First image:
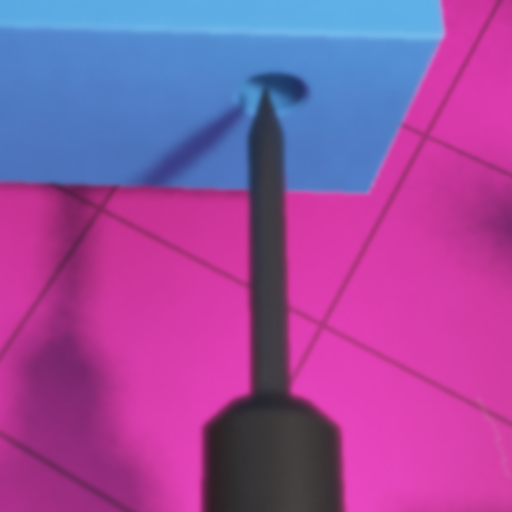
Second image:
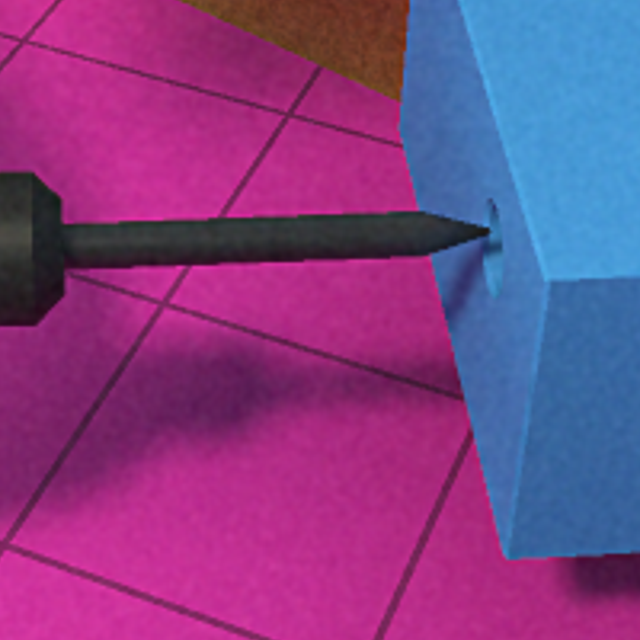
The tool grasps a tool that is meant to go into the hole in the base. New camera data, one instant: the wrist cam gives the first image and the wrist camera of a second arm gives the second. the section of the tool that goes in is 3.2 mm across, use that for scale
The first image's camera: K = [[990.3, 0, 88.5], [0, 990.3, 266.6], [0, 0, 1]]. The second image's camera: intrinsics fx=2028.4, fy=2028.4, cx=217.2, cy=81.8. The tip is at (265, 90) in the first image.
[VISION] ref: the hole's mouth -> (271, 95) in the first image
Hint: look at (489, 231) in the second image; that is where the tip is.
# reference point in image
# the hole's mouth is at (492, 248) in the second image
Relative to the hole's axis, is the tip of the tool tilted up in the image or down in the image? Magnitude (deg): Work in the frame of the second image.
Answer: 0°
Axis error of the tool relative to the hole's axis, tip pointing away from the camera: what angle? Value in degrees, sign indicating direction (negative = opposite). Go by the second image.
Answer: 0
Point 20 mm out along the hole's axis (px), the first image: (277, 297)
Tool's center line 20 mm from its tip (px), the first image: (268, 293)
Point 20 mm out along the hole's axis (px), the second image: (205, 261)
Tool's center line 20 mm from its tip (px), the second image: (202, 241)
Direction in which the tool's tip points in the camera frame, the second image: [1.00, -0.03, 0.07]
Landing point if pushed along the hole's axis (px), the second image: (491, 231)
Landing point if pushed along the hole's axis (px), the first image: (265, 89)
